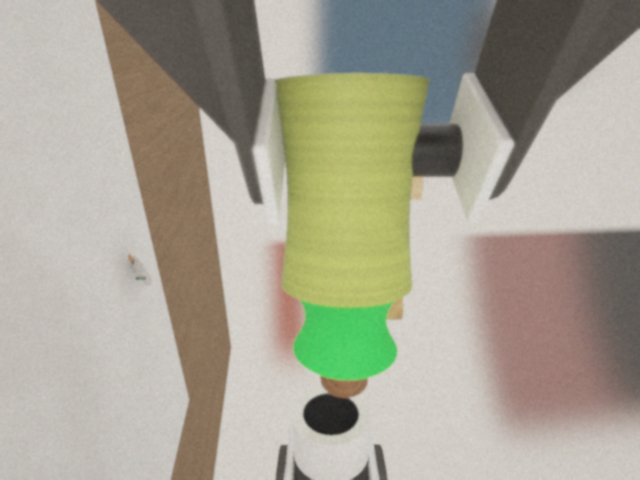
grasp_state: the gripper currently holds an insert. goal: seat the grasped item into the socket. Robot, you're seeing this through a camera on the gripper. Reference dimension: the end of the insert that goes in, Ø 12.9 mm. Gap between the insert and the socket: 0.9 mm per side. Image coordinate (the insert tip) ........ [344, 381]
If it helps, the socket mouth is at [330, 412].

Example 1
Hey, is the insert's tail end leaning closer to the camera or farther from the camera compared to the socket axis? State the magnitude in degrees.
0 deg
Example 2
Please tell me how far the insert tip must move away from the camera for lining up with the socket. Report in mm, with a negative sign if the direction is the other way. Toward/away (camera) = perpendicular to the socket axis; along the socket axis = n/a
-2.1
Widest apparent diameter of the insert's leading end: 45 px
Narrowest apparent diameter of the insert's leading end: 30 px
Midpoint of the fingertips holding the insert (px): [367, 185]
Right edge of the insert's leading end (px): [366, 382]
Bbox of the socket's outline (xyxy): [304, 393, 357, 434]
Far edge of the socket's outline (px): [331, 393]
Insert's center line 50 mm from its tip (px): [348, 199]
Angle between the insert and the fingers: 33 deg
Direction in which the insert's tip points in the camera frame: [0.00, 0.95, 0.31]
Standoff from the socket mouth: 8.6 mm
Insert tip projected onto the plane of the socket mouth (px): [343, 407]
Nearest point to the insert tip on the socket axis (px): [330, 386]
